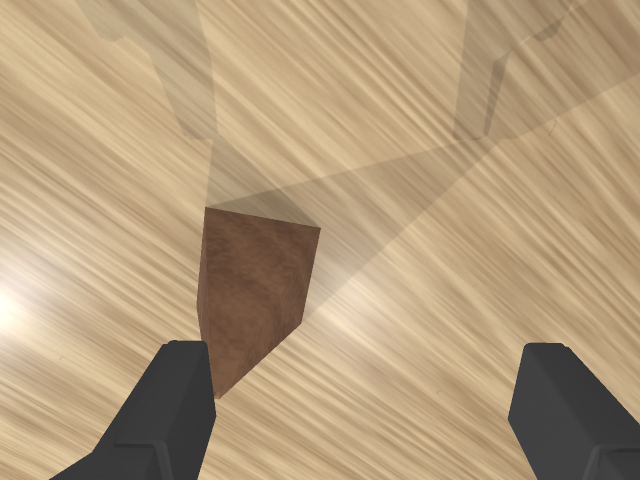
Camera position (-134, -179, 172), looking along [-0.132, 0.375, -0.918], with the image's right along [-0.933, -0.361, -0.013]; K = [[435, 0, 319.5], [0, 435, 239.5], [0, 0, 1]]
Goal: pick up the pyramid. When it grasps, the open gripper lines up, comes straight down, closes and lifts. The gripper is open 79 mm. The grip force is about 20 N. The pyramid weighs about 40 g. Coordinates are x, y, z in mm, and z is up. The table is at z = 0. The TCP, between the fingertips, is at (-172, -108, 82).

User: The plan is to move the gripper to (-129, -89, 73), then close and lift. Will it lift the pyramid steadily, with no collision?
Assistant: Yes.
